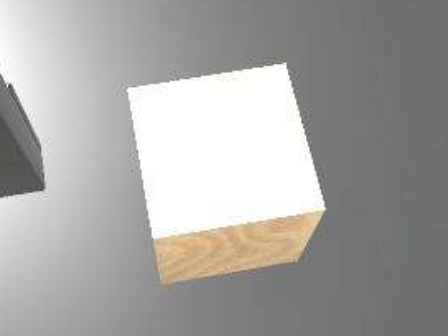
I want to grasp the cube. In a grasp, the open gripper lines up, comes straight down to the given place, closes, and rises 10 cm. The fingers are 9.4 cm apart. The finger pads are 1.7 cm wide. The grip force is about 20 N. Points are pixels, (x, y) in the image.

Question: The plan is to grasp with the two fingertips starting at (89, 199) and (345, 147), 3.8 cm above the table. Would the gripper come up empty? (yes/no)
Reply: no
